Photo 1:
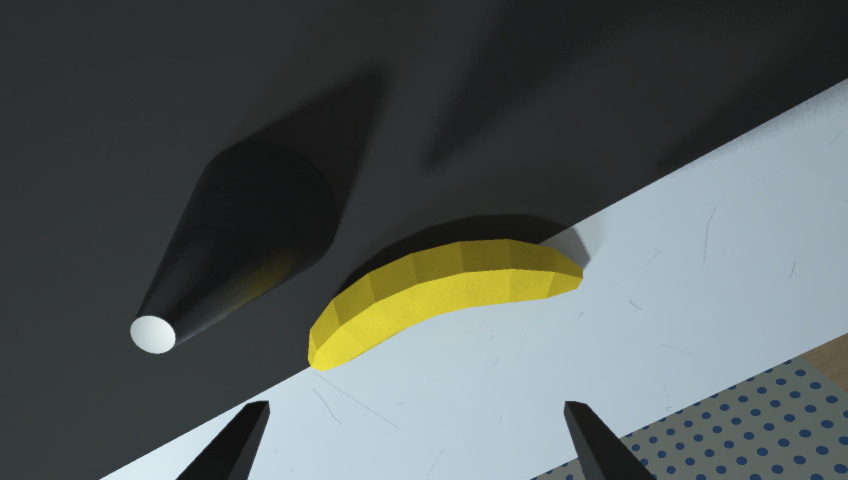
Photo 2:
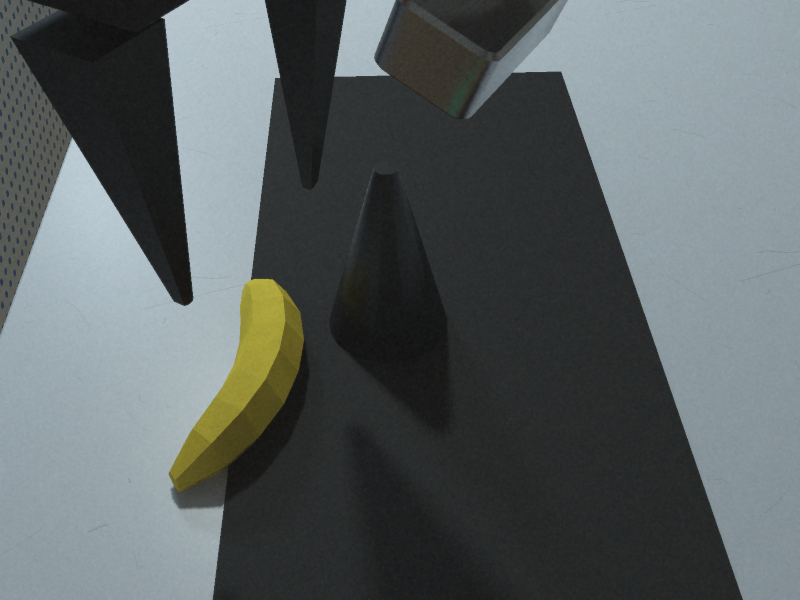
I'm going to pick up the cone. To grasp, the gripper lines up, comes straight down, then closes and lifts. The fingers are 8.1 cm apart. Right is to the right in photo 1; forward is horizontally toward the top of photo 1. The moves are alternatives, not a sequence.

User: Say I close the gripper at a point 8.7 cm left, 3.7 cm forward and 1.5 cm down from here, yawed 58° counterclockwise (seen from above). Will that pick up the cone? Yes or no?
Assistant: No

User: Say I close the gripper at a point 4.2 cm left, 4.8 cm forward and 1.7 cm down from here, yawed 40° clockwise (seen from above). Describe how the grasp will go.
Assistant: The fingers miss it, and close on air.

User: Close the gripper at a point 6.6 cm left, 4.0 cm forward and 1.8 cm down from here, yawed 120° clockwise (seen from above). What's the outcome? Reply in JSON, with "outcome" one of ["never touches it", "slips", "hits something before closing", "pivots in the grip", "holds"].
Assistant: {"outcome": "slips"}

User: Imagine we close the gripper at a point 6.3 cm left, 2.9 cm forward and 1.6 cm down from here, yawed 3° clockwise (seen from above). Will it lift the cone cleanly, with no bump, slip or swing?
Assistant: Yes

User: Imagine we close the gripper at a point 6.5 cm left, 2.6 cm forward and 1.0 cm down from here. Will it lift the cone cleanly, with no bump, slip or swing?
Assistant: Yes

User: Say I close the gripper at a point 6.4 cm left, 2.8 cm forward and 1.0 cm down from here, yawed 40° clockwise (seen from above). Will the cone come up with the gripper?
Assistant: Yes

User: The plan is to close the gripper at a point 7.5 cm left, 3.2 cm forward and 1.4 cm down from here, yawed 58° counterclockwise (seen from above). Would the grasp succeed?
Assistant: No

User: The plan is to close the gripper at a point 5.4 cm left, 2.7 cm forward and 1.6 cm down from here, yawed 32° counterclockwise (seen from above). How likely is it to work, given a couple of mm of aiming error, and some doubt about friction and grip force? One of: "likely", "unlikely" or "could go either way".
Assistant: could go either way

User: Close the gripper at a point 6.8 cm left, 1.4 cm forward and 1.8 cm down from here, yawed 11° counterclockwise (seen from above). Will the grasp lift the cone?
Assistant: No

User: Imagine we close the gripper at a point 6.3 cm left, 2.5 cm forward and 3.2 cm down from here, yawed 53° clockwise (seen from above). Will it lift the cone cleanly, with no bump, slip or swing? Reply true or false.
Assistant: true

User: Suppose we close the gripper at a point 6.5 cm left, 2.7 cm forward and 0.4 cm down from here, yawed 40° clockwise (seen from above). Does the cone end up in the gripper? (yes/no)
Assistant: yes

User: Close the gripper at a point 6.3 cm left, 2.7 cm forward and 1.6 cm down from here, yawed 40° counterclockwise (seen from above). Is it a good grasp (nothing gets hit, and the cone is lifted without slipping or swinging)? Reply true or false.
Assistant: true
